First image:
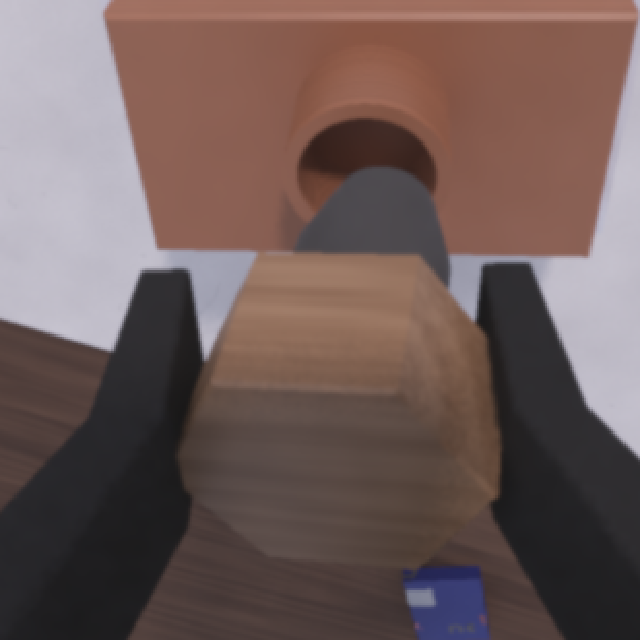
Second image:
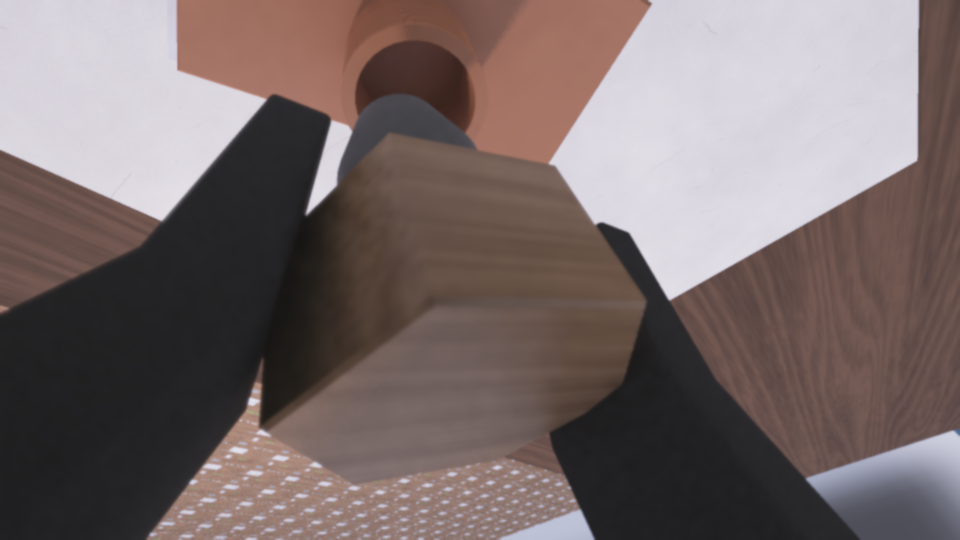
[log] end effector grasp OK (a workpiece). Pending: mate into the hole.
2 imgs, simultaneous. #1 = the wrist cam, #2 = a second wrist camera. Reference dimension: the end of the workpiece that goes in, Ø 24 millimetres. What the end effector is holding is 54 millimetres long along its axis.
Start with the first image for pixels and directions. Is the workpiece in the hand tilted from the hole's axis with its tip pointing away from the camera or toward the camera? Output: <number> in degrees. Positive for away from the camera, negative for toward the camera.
-1.2

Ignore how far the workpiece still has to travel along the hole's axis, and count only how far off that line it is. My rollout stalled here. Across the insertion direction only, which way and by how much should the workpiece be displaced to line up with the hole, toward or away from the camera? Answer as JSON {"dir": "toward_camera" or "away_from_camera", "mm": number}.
{"dir": "away_from_camera", "mm": 2.4}

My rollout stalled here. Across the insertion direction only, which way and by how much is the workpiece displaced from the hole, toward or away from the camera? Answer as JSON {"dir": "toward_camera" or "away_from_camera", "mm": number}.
{"dir": "toward_camera", "mm": 2.4}

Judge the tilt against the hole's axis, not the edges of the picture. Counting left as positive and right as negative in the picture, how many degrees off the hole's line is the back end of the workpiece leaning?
5.7°

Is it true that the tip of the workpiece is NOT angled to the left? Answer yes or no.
yes
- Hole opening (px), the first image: [366, 178]
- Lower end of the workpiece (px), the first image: [384, 208]
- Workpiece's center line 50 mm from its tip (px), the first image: [330, 456]
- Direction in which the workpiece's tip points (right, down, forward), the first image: [0.16, -0.67, 0.72]
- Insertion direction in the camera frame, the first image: [0.06, -0.67, 0.74]
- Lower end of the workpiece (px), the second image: [399, 137]
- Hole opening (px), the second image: [417, 104]
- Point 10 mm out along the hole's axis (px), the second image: [420, 128]
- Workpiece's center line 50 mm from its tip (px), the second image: [466, 373]
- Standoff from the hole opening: 11.7 mm
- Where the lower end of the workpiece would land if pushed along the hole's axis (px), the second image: [397, 108]
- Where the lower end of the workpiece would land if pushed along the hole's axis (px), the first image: [386, 168]

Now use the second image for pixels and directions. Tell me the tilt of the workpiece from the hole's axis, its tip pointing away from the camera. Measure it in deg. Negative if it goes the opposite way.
-1.8
